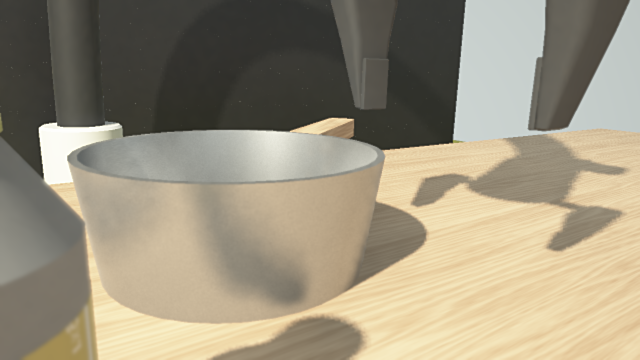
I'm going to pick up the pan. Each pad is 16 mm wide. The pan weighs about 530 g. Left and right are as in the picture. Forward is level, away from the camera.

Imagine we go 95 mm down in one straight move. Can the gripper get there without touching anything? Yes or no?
No
